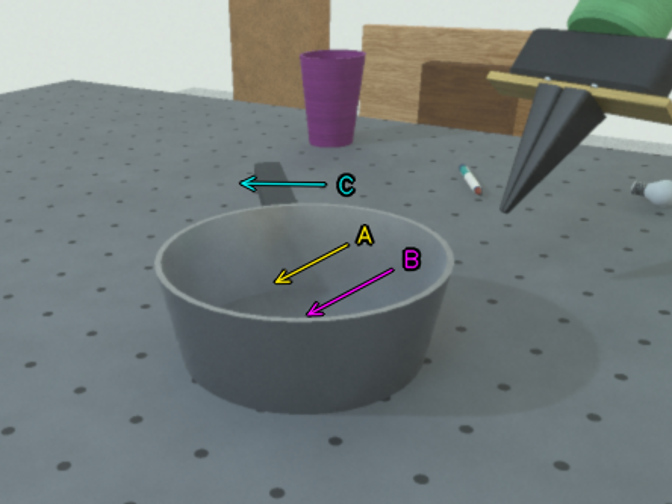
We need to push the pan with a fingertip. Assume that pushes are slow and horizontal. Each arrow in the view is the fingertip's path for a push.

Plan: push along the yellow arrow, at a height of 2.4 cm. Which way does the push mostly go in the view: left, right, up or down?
left

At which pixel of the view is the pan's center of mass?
[300, 308]

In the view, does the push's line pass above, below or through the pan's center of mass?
Above it

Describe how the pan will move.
It slides, and turns counterclockwise by about 15° (seen from above).
